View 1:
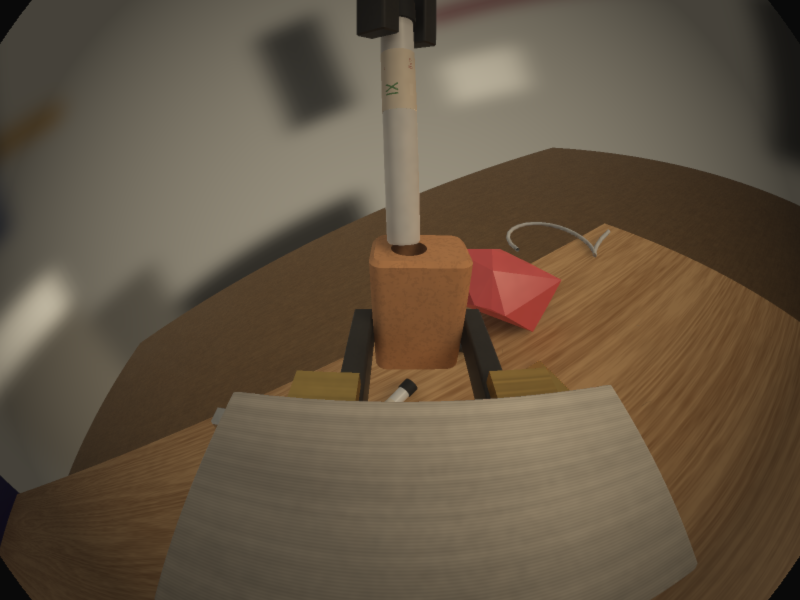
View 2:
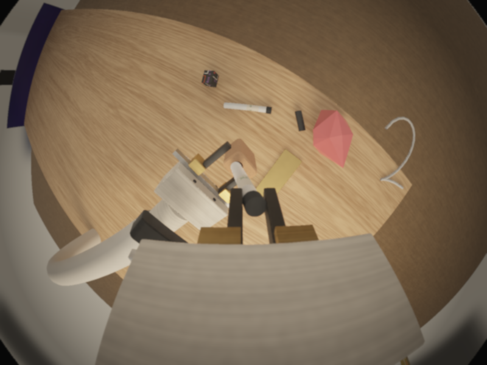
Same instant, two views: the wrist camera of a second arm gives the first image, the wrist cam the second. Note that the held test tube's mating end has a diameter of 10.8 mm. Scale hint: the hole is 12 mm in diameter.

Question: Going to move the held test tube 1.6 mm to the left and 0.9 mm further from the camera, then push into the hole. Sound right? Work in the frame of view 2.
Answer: No. That move goes the wrong way. Swing the held test tube's tail end 9° to the left and 11° further from the camera, pivoting on its tip. Move the held test tube 1.6 mm to the right and 0.9 mm further from the camera. Then guide it straight in.
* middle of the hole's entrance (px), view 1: [409, 248]
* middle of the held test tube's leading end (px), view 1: [403, 242]
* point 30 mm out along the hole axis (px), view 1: [410, 157]
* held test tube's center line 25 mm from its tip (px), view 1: [401, 166]
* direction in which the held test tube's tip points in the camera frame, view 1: [0.03, 0.93, 0.36]
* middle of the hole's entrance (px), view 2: [237, 166]
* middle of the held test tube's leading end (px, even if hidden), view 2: [235, 166]
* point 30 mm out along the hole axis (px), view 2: [236, 181]
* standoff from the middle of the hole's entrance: 2.2 mm
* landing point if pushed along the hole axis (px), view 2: [235, 165]
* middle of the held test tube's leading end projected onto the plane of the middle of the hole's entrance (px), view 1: [403, 248]
